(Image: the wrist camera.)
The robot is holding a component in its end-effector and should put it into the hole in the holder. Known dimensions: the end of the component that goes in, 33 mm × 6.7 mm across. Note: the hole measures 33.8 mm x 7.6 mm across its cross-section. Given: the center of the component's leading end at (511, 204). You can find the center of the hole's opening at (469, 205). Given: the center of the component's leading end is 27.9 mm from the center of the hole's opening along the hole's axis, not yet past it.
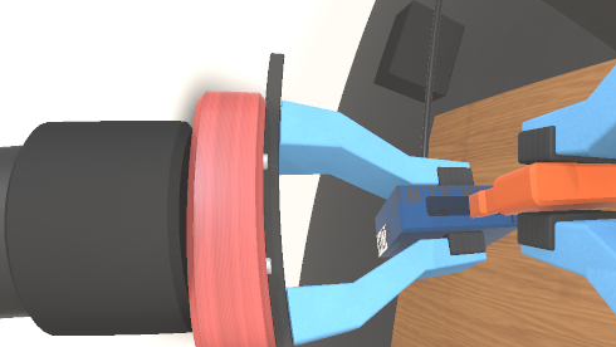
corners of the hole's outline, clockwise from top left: (425, 196), (506, 195), (510, 213), (427, 216)
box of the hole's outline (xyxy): [425, 195, 510, 216]
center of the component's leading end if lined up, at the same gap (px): (503, 177)
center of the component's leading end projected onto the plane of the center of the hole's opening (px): (476, 229)
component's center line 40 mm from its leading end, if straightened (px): (588, 152)

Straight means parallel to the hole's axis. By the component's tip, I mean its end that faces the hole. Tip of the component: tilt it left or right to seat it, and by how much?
Right by 3.5°

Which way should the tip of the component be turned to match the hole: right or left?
Right

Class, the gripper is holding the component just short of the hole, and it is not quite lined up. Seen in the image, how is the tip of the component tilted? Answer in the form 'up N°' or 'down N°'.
up 10.5°

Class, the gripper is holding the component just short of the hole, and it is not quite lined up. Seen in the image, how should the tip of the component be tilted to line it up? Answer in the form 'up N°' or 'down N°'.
down 10.5°

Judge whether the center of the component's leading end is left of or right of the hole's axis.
right

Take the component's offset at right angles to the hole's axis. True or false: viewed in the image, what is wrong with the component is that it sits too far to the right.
True

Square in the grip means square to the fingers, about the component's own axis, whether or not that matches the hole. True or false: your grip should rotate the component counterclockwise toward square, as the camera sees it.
False

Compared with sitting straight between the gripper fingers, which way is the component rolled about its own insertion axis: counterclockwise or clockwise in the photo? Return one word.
counterclockwise

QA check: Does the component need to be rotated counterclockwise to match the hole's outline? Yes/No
No

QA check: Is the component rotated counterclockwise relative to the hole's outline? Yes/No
Yes

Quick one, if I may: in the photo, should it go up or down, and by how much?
Up, 8.5 mm
